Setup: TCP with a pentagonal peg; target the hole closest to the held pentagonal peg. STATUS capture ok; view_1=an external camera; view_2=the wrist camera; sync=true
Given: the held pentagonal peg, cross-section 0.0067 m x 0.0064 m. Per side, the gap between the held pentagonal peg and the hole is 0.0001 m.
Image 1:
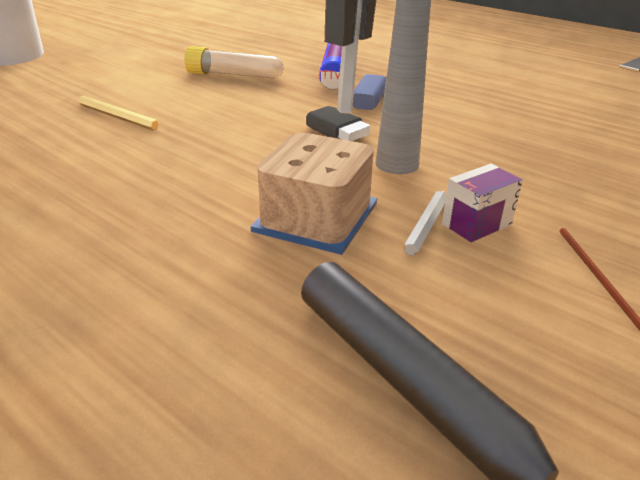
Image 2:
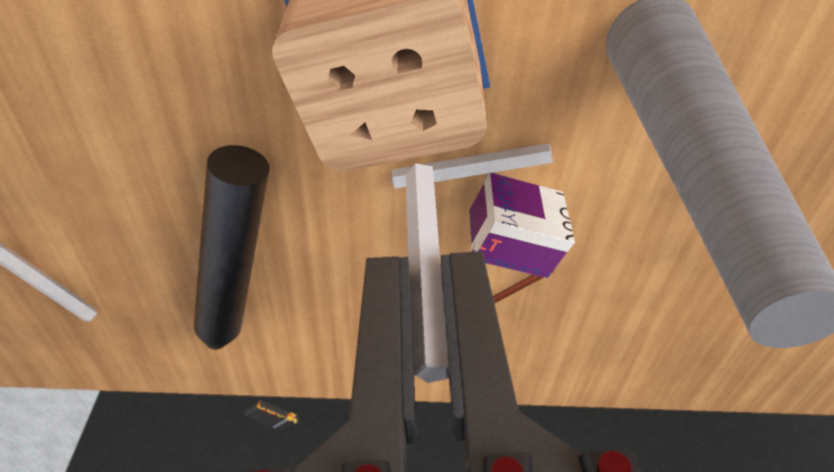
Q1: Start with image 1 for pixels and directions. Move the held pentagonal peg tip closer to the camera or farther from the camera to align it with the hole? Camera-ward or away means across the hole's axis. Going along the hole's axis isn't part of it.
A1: farther
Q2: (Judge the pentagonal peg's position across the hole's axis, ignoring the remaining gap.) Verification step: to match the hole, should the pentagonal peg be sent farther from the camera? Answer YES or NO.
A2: YES
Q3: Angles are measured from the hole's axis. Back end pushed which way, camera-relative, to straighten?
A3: Toward the camera.
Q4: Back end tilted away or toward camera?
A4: away
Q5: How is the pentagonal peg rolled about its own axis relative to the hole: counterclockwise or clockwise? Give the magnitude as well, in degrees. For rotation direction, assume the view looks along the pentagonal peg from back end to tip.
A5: clockwise, 12°
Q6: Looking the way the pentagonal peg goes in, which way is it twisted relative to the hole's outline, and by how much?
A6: Clockwise, 12°
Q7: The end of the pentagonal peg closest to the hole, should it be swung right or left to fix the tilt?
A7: It should be swung right.
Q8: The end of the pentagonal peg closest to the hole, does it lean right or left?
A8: It leans left.
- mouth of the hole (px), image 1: (343, 154)
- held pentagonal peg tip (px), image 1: (344, 111)
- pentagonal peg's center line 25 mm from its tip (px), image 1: (349, 54)
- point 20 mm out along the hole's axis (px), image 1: (345, 113)
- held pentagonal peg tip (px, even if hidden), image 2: (420, 172)
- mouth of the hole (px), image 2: (423, 119)
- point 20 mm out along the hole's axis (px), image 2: (423, 168)
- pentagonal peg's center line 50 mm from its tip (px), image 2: (431, 355)
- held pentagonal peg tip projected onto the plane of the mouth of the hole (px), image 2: (421, 119)
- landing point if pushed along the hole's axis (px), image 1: (342, 155)
